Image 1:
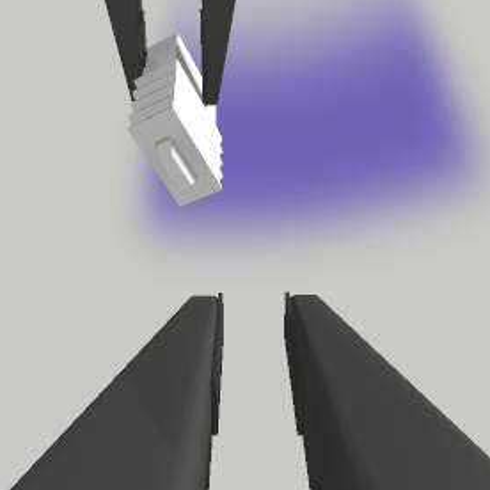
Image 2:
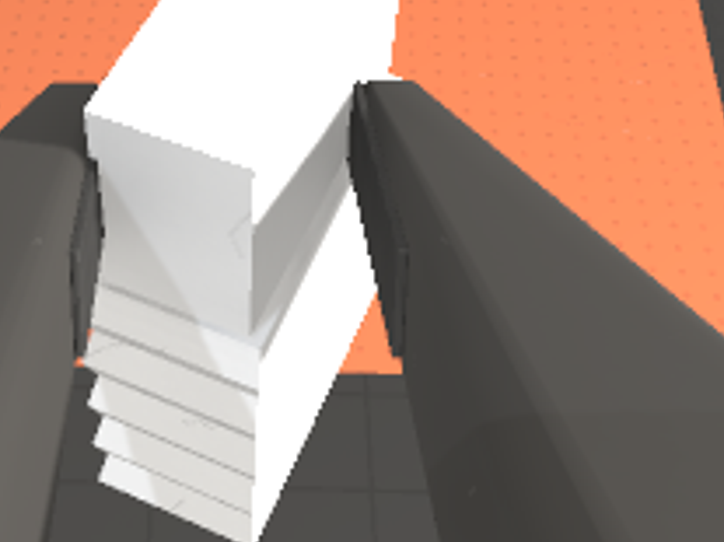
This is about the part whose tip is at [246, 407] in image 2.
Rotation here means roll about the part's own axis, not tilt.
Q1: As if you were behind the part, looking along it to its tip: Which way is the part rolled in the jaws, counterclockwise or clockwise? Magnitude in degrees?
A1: clockwise, 25°
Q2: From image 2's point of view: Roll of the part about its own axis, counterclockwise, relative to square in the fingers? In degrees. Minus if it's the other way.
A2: -25
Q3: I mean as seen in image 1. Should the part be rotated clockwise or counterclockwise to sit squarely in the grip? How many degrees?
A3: clockwise, 25°
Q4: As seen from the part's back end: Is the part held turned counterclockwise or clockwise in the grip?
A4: clockwise
